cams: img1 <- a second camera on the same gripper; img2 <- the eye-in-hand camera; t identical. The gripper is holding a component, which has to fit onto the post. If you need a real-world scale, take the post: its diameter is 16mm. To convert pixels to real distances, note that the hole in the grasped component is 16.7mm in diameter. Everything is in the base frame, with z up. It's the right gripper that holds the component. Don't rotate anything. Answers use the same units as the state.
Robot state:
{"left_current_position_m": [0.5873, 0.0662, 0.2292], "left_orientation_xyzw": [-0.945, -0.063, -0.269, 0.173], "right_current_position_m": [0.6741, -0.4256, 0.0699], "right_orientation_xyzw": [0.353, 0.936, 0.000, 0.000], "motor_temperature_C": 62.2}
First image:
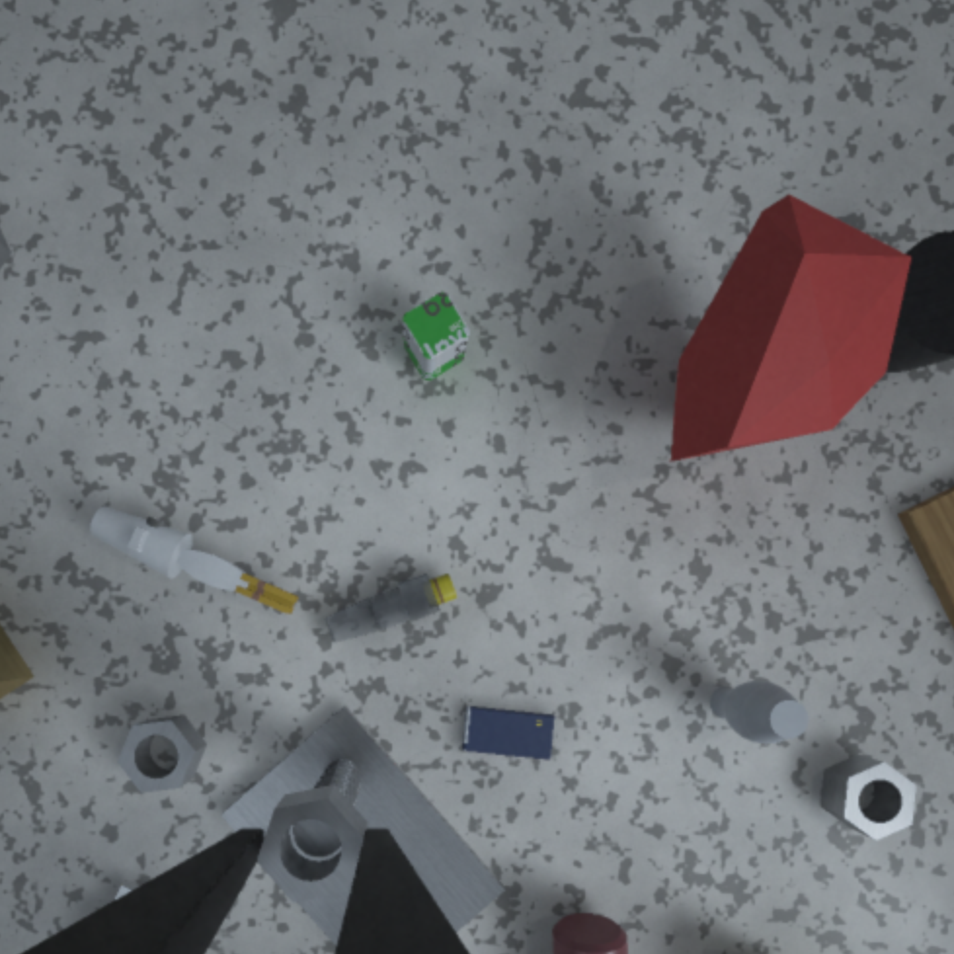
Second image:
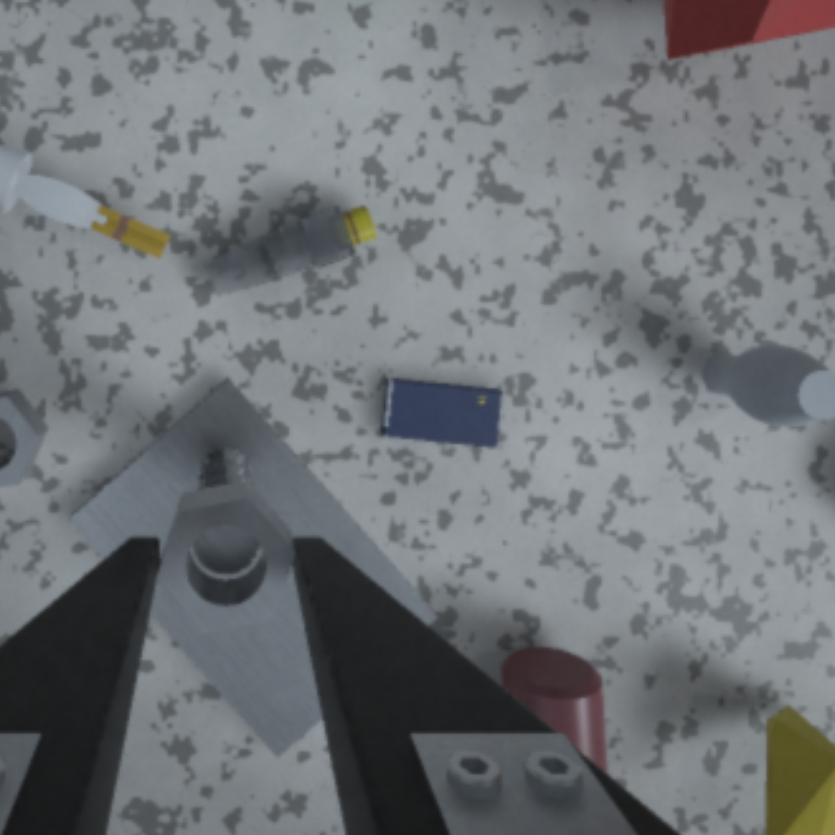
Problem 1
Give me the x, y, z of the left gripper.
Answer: [0.5873, 0.0662, 0.2292]

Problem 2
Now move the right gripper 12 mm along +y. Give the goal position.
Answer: [0.6741, -0.4136, 0.0699]
